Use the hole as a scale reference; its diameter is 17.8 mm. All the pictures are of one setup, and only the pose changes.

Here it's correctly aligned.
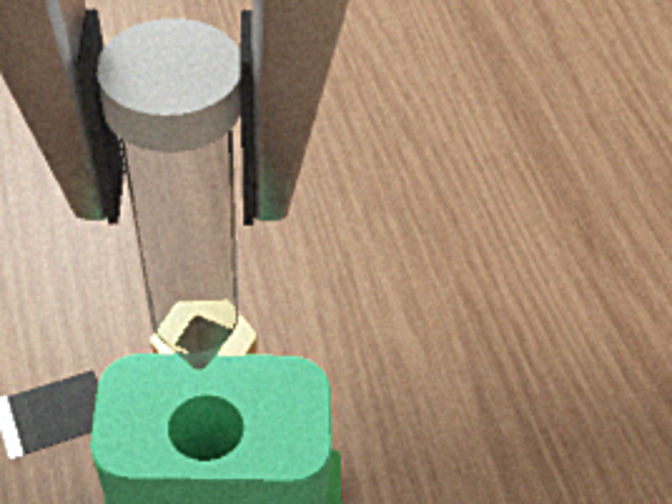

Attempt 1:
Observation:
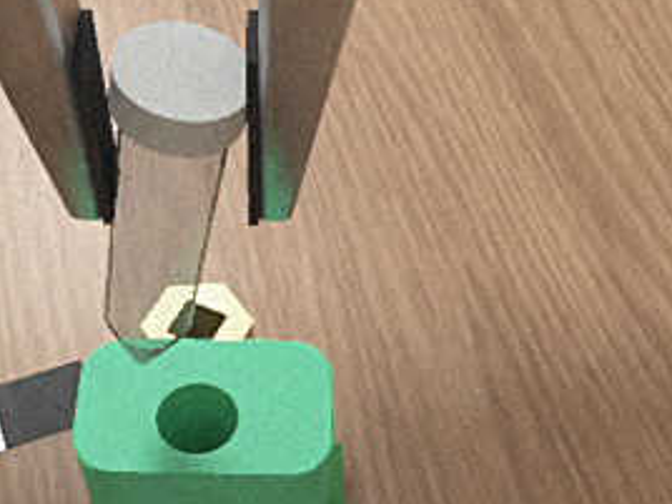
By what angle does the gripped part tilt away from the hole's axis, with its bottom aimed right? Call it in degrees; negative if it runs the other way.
-10.5

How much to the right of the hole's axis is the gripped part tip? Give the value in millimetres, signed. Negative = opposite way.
-9.5

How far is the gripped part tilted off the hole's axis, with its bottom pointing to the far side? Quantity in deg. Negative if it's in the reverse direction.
2.8

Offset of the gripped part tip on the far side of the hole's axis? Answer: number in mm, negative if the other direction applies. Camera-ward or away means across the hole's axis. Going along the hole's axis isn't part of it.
9.6
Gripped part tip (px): (141, 356)

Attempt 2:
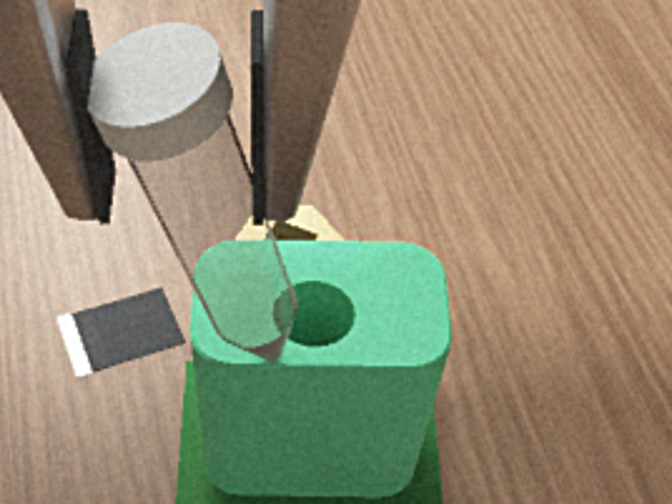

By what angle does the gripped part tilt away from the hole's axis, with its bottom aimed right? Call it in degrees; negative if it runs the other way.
14.1

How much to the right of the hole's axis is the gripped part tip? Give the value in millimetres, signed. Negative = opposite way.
-8.3

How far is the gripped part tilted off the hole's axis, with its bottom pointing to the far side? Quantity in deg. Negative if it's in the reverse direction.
2.3

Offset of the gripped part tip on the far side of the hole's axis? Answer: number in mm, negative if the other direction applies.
-11.5
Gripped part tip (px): (272, 353)

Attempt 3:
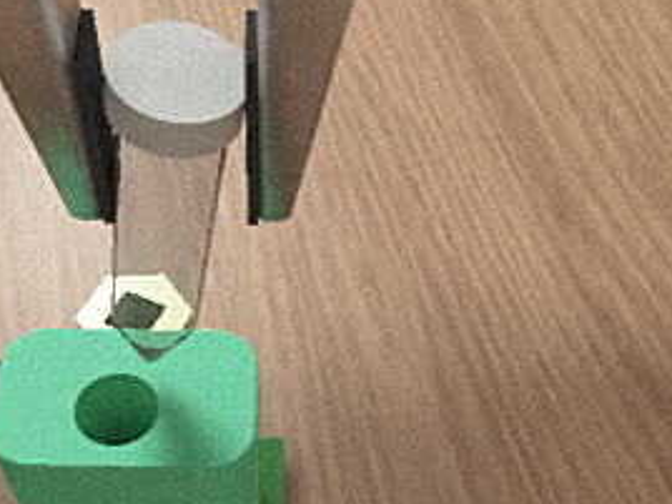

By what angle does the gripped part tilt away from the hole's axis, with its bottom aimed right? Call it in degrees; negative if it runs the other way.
-8.2

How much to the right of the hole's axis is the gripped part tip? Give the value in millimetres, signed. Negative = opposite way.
9.2

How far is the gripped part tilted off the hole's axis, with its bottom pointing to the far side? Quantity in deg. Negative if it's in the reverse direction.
3.8

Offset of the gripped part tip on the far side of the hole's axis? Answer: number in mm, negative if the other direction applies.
7.8
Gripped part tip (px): (150, 354)

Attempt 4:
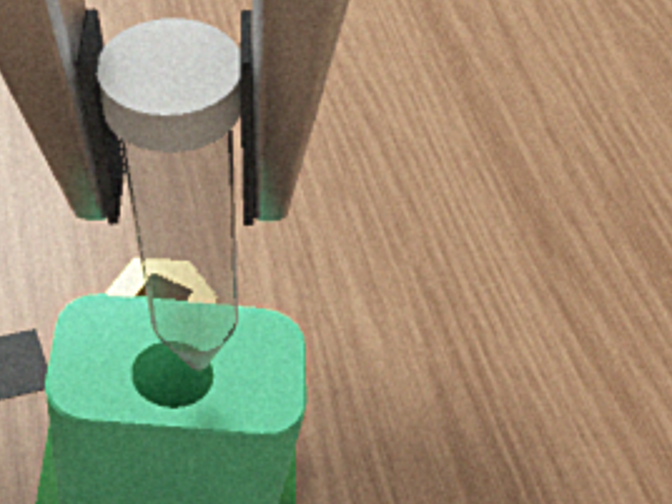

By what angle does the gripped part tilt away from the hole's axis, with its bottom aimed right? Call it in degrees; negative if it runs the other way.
7.0

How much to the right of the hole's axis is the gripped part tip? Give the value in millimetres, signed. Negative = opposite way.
5.3

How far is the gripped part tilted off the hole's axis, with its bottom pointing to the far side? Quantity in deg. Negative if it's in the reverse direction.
2.3

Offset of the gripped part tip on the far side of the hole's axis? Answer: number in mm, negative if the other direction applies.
-1.9
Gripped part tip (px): (199, 361)

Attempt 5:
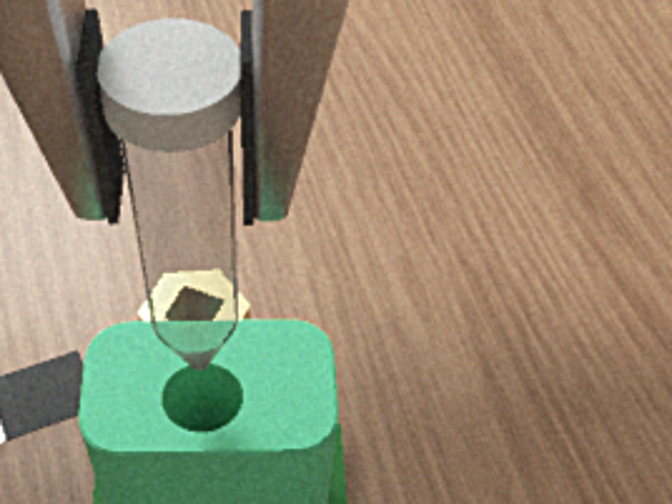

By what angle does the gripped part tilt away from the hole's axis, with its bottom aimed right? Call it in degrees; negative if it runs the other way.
0.0

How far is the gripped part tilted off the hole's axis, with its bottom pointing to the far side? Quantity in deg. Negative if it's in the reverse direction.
0.0

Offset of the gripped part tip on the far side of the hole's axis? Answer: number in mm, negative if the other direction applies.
1.9
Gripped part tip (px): (199, 361)

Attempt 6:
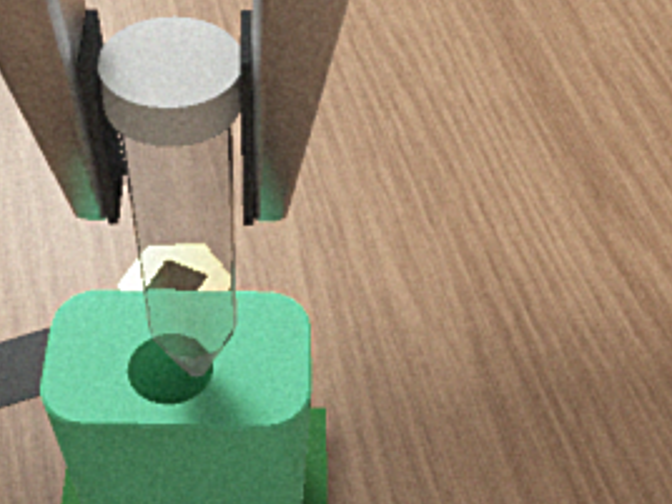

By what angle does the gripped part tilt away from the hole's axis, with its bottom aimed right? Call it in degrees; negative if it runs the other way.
-0.7

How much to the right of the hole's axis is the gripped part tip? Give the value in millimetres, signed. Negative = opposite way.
5.4

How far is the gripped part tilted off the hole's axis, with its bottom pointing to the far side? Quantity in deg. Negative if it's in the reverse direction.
-2.1

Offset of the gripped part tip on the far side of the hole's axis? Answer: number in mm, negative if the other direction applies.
-1.0
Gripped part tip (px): (196, 368)

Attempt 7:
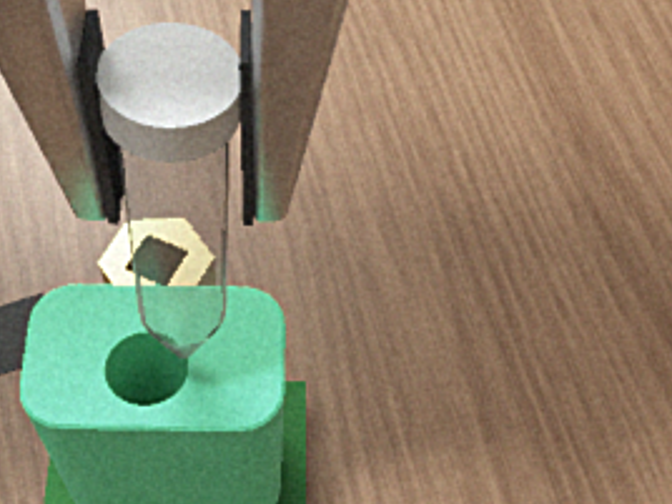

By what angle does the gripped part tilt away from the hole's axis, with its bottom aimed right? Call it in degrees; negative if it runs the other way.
-3.2

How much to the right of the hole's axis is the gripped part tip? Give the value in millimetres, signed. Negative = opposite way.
8.6

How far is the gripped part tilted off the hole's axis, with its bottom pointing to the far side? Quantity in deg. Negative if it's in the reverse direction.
-2.1

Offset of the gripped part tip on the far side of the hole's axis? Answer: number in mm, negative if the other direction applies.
0.7
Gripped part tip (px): (184, 349)
